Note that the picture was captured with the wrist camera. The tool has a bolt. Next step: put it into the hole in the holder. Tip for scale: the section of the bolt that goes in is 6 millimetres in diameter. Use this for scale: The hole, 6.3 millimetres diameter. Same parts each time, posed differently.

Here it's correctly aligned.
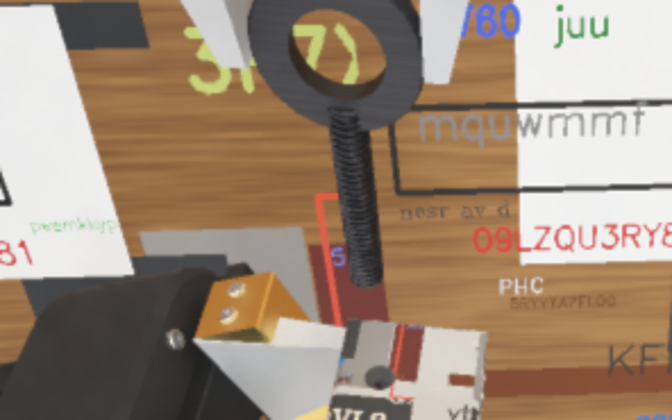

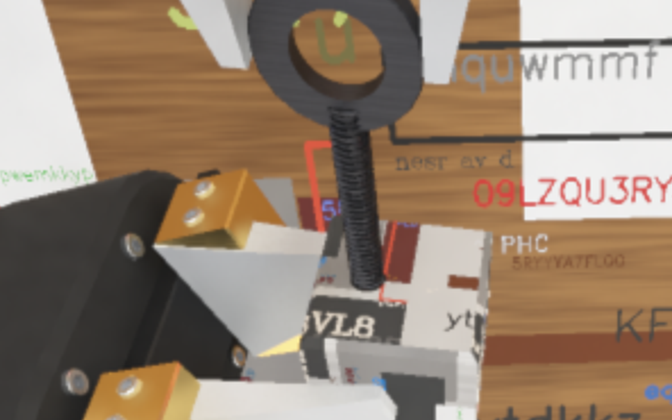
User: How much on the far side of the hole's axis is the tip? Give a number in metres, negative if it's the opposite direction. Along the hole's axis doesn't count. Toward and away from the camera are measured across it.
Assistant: 0.0001
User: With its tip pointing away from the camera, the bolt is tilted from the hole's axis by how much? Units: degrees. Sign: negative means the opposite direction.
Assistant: 0
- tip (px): x=367, y=277
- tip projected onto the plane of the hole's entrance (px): x=367, y=277

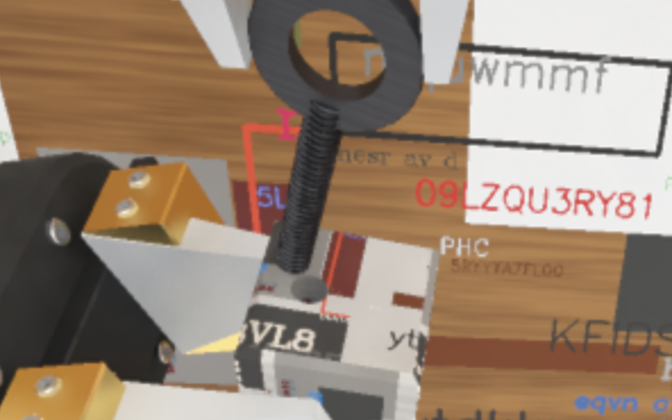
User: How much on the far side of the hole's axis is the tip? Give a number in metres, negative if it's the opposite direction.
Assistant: 0.0053
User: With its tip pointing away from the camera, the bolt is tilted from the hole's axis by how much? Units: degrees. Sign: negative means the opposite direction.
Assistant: 3
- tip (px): x=292, y=261
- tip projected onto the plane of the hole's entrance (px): x=292, y=266

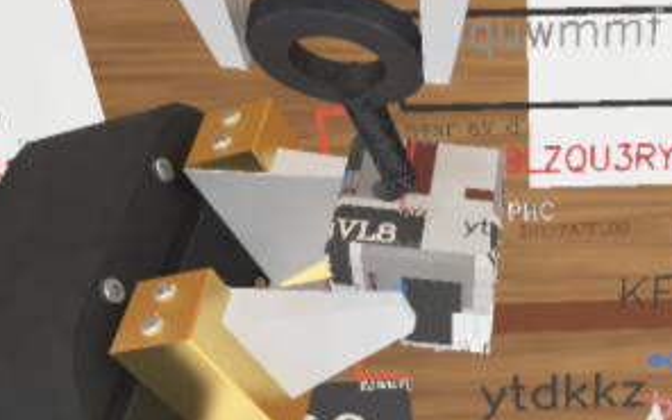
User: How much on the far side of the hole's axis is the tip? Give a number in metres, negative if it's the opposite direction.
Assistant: -0.0011
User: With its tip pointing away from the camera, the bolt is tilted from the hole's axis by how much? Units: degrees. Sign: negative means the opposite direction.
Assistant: 27
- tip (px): x=401, y=180
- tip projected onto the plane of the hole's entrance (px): x=401, y=193

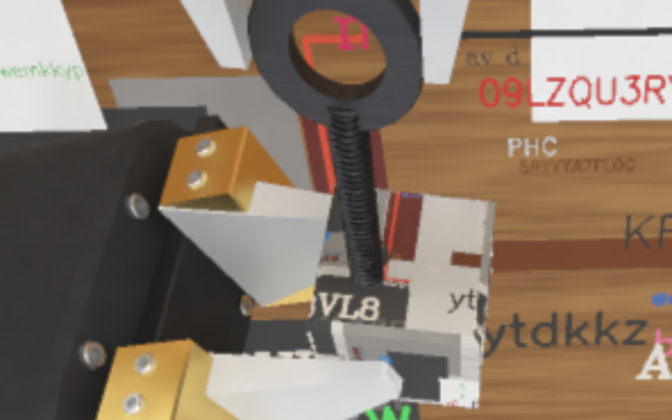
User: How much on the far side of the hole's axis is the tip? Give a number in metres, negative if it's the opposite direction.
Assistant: -0.0047
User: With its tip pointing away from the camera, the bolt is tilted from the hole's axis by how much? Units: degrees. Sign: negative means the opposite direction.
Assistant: -9
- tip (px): x=367, y=277
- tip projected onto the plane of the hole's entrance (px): x=367, y=279

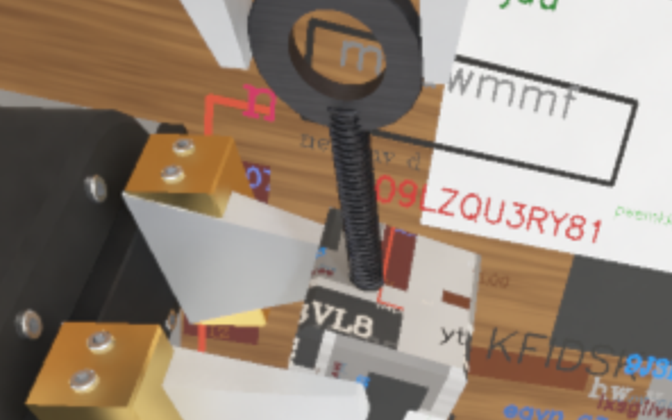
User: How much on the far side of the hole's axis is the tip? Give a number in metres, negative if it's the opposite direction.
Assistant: -0.0020
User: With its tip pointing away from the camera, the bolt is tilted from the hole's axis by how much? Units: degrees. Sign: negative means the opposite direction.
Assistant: 2
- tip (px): x=367, y=277
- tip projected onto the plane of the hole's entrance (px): x=364, y=286
